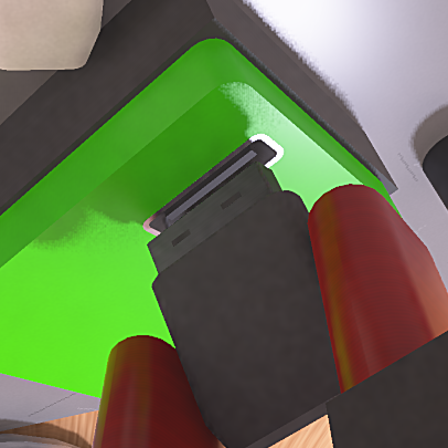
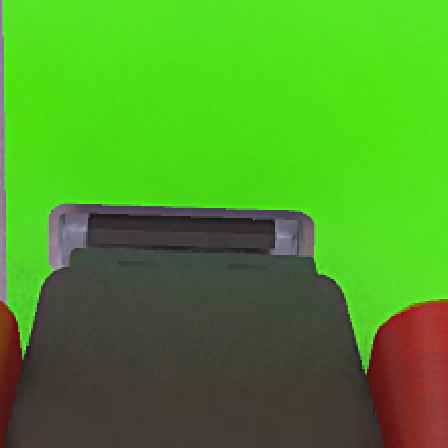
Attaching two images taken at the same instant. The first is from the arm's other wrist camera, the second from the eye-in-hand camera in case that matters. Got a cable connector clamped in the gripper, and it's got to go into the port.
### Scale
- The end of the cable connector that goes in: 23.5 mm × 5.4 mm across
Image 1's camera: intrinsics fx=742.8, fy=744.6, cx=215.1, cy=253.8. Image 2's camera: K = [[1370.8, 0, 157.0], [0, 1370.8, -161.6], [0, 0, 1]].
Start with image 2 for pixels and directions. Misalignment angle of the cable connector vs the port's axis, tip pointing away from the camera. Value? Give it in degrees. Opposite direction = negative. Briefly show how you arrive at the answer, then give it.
If it were straight, the cable connector would be seen about 33° from end-on
It's seen about 24° from end-on
Its tail end leans 33 - 24 = 9° nearer to the camera, so its tip points further from the camera
Answer: 9

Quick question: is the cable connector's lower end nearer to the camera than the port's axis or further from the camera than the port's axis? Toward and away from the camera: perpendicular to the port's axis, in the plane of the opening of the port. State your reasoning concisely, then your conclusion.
Image 2: tip at [191, 277], port at [180, 243]
Image 1: tip at [207, 207], port at [211, 189]
Let g be the gap along the axis, d the offset away from image 2's camera, and s the offset to the right in image 2
s ≈ 1.2 mm
In image 2 it looks 3.1 mm out along the axis: 0.53 g + 0.85 d - 0.01 s = 3.1
In image 1 it looks 2.4 mm out along the axis: 0.78 g - 0.57 d + 0.27 s = 2.4
Solving: g = 3.7 mm, d = 1.4 mm
Answer: Further

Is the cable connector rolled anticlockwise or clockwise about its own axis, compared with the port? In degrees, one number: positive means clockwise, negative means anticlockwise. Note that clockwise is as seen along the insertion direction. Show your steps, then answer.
Across its tip, its midline runs from [70, 274] to [313, 281]
Matched to the port, that would run from [70, 274] to [313, 281]
So it's rolled about 0°
Answer: 0

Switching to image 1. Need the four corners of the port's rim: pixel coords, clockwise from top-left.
[146, 225], [258, 136], [279, 153], [169, 237]

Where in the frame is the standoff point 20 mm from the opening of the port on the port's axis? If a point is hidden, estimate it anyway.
[249, 287]

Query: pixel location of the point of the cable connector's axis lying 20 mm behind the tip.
[256, 313]

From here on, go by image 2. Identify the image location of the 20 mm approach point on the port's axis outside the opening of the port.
[176, 372]

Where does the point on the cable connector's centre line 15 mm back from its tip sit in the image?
[192, 353]

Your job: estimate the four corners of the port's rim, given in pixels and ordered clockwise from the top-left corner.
[58, 211], [305, 219], [302, 275], [58, 266]

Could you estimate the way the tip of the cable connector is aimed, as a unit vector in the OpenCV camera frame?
[0.02, -0.12, 0.99]

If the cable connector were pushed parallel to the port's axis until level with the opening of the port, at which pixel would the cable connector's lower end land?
[192, 256]

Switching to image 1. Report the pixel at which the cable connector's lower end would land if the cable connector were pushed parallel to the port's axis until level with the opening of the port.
[201, 190]
